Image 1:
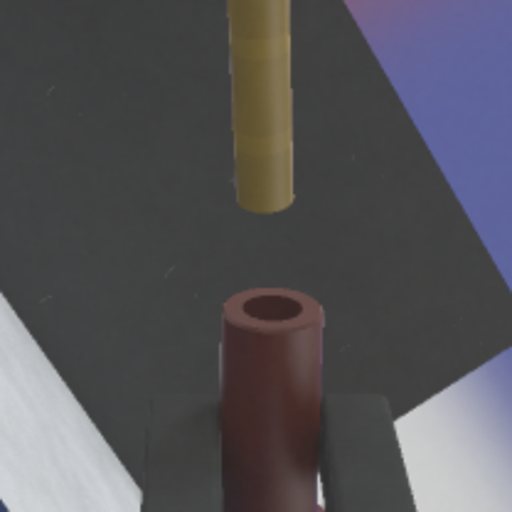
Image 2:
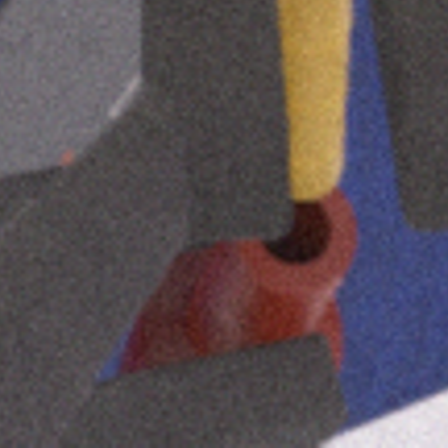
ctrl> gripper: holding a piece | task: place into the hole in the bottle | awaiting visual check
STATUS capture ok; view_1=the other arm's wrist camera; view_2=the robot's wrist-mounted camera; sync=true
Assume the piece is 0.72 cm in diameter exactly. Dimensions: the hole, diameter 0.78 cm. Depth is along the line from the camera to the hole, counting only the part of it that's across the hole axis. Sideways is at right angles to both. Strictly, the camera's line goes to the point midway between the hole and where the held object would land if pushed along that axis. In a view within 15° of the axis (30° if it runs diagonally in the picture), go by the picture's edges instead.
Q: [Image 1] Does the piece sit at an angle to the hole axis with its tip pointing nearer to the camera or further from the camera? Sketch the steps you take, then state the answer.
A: If it were straight, the piece would be seen about 69° from end-on
It's seen about 60° from end-on
Its rear end leans 69 - 60 = 9° nearer to the camera, so its tip points further from the camera
Answer: further
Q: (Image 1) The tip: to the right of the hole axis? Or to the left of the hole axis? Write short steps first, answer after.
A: Tip at (264, 198), hole at (272, 307)
Gap along the axis ≈ 15.6 mm
Pushed straight in, it lands at (262, 312)
Its miss has a component of 9.7 px to the left
Scale that way ≈ 7.8 px/mm
Offset = 9.7 / 7.8 = 1.2 mm
Answer: left
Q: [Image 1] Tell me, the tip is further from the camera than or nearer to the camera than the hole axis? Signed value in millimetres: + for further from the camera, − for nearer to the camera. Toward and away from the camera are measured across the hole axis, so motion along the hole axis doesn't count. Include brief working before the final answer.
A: Image 1: tip at (264, 198), hole at (272, 307)
Image 2: tip at (304, 162), hole at (294, 227)
Let g be the gap along the axis, d the offset away from image 1's camera, and s the offset to the right in image 1
s ≈ -1.2 mm
In image 1 it looks 13.5 mm out along the axis: 0.9 g + 0.43 d = 13.5
In image 2 it looks -1.9 mm across the axis (right is positive): 0.77 d + 0.63 s = -1.9
Solving: g = 15.7 mm, d = -1.5 mm
Answer: -1.5
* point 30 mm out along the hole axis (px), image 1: (277, 85)
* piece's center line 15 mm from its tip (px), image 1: (261, 90)
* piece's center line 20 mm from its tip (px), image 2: (306, 79)
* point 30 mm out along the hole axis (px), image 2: (349, 117)
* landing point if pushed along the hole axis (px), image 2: (277, 218)
